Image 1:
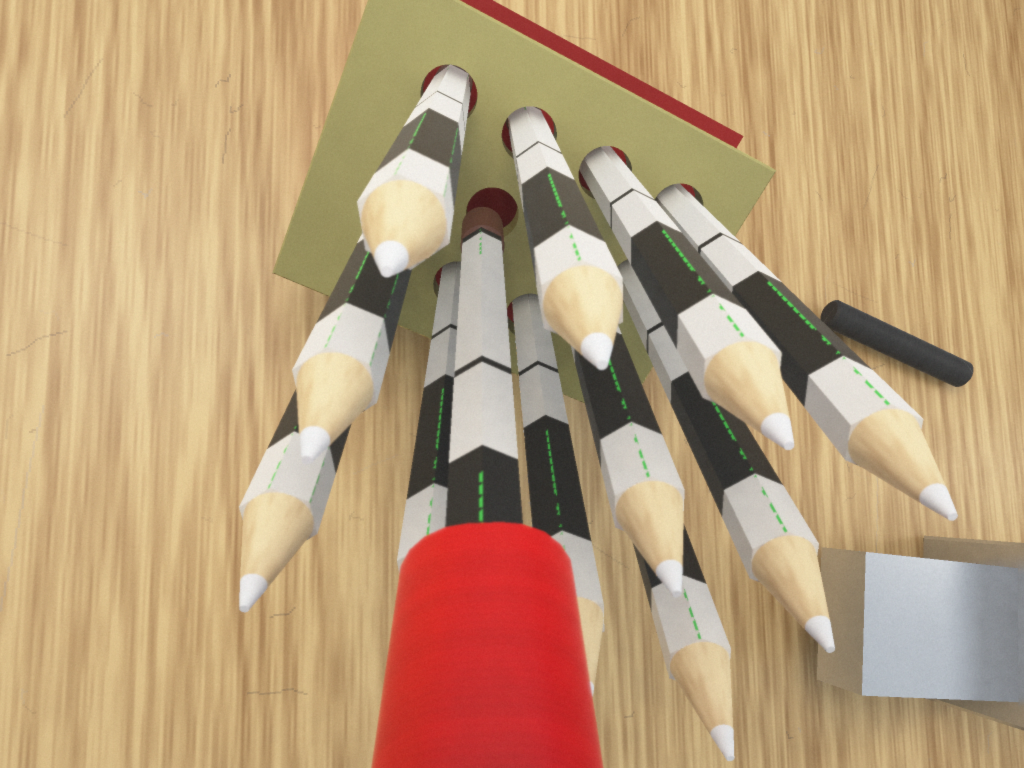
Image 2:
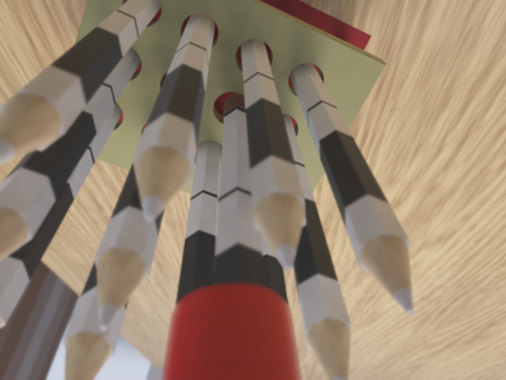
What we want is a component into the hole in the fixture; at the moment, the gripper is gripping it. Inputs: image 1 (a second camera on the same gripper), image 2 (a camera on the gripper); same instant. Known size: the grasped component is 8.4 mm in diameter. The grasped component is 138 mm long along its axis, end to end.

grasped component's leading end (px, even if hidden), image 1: (482, 225)
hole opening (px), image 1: (492, 213)
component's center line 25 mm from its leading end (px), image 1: (482, 269)
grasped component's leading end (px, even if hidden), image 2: (237, 106)
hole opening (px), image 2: (230, 109)
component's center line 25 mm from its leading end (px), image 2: (237, 134)
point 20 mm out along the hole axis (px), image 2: (230, 133)
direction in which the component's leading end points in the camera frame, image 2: [-0.03, -0.43, 0.90]
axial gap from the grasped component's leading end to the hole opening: 2.7 mm
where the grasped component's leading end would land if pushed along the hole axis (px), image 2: (237, 103)
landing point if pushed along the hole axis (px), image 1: (482, 221)
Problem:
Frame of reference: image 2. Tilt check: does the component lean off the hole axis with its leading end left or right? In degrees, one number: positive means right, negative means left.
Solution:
0.3
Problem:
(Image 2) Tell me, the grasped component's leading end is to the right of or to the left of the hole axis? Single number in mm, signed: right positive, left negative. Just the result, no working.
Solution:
2.0
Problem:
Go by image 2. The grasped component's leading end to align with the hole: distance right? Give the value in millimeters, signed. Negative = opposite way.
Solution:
-2.0
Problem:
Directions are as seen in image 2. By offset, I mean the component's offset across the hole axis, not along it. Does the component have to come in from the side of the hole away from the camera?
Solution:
No
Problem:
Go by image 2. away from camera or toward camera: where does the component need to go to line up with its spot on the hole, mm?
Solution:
away from camera, 1.7 mm
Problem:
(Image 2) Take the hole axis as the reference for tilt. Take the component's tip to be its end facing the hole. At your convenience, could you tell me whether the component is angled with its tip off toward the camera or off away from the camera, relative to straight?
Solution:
Away
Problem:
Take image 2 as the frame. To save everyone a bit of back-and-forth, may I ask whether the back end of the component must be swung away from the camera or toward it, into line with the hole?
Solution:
Away
